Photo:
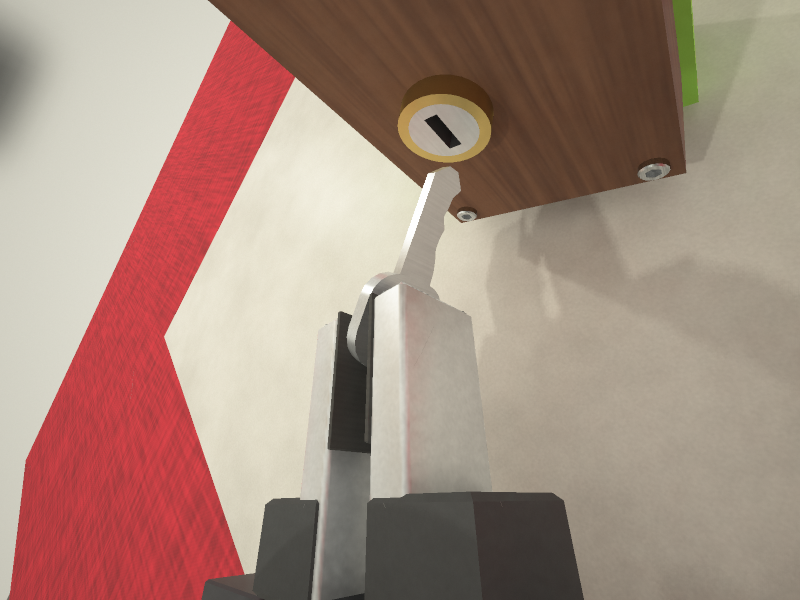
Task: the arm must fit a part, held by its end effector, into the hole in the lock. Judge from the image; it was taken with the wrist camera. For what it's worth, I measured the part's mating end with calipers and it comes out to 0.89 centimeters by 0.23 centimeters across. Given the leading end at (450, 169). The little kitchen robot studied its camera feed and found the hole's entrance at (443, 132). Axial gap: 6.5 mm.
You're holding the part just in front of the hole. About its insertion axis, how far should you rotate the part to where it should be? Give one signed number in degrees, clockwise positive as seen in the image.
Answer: +7°
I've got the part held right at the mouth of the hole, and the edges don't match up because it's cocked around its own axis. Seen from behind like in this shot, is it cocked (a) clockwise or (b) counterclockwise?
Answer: b
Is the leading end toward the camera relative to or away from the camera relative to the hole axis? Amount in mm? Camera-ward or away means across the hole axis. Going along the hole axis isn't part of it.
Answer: away, 3 mm
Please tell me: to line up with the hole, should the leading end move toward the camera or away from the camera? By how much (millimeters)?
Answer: toward, 3 mm
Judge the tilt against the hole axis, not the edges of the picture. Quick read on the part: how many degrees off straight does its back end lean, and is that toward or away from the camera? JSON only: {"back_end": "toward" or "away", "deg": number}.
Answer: {"back_end": "away", "deg": 14}
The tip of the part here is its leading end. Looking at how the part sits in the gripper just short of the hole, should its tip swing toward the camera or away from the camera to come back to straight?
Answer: Its tip should swing 14° away from the camera.
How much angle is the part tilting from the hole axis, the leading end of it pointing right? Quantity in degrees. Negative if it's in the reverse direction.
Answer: +10
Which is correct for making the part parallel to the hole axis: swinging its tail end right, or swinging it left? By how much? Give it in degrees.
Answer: right, 10 degrees
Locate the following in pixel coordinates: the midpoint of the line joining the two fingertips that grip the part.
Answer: (392, 317)
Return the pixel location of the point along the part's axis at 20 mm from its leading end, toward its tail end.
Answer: (419, 258)
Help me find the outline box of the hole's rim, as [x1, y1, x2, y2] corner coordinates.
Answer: [424, 114, 461, 148]
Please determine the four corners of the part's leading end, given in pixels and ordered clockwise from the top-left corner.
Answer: (442, 167), (450, 166), (458, 172), (450, 173)
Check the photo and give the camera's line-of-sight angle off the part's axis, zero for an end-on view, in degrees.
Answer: 68 degrees
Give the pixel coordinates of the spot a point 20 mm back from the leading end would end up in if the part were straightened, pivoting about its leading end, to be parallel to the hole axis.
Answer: (437, 256)
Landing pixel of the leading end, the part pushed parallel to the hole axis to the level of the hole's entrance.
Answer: (454, 144)
